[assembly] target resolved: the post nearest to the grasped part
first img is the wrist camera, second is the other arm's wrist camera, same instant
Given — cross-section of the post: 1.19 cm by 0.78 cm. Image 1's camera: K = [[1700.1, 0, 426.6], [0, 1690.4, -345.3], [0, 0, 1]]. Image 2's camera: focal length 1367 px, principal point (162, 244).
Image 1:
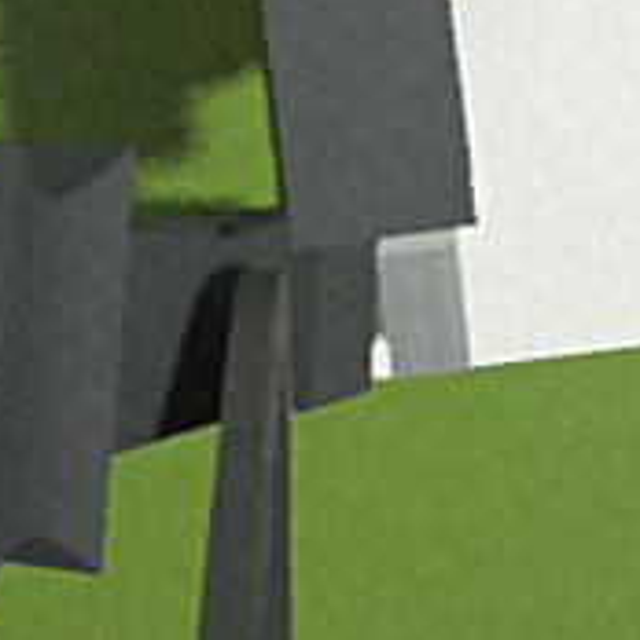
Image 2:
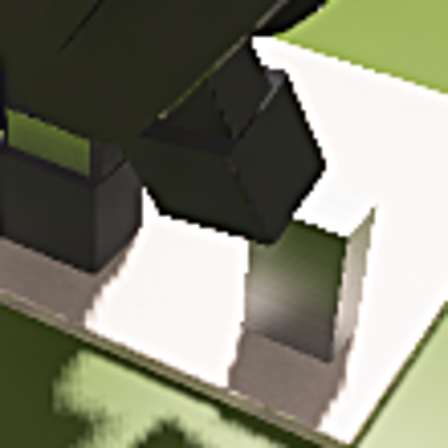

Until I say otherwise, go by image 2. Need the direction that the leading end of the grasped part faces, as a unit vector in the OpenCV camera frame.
[0.38, 0.63, 0.68]
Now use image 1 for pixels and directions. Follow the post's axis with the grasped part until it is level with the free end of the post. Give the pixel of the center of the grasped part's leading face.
(322, 278)
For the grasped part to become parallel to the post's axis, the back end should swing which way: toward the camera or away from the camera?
Away
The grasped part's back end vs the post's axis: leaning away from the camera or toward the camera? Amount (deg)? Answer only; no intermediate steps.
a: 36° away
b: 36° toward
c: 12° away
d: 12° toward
d
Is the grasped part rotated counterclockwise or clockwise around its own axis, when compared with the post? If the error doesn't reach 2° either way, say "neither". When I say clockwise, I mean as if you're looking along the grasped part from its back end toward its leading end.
Clockwise
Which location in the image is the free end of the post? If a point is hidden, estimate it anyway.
(423, 312)
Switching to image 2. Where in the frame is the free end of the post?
(314, 200)
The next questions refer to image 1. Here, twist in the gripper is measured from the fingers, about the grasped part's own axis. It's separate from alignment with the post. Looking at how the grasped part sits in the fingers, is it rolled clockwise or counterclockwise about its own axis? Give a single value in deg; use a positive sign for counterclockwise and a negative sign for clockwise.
-2
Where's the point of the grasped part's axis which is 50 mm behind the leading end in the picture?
(17, 349)
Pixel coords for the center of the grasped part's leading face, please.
(318, 296)
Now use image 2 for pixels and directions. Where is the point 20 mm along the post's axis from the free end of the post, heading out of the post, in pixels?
(333, 46)
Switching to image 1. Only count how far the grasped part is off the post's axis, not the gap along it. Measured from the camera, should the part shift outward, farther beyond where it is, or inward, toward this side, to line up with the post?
Outward
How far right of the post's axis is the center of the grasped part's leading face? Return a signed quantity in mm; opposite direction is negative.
-10.1
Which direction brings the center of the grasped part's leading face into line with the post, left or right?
Right
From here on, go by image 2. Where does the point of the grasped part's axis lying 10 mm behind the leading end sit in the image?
(209, 126)
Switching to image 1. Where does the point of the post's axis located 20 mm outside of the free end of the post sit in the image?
(422, 394)
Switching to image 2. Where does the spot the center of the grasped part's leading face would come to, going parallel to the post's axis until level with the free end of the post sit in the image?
(239, 230)
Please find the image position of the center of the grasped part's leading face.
(242, 191)
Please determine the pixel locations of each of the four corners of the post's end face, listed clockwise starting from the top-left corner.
(283, 166), (377, 200), (348, 236), (251, 200)
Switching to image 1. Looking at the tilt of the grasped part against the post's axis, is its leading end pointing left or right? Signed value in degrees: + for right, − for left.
22
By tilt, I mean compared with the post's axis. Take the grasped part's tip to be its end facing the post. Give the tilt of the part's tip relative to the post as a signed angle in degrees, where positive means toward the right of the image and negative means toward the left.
+22°
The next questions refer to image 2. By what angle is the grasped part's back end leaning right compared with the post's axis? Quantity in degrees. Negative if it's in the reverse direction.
-22
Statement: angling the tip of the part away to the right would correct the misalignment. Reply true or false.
false
